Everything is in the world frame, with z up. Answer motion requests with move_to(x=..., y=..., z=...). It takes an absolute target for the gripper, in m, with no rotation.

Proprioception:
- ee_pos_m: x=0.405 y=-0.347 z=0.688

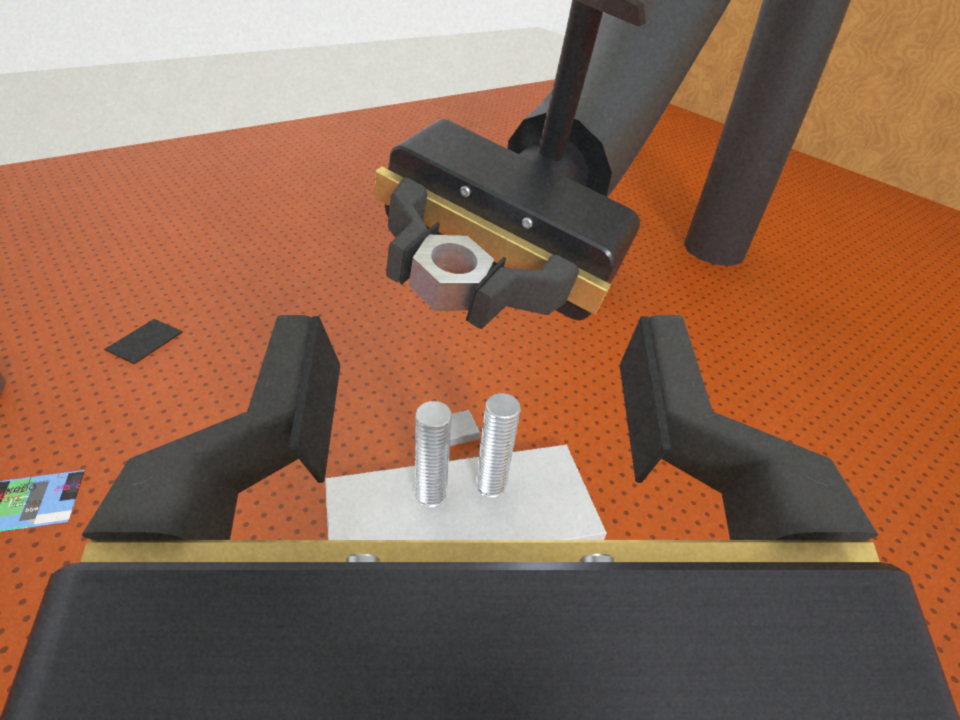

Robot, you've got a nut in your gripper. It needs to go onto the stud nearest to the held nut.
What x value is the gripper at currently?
0.405 m
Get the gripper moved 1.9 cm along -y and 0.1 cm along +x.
move_to(x=0.406, y=-0.366, z=0.688)
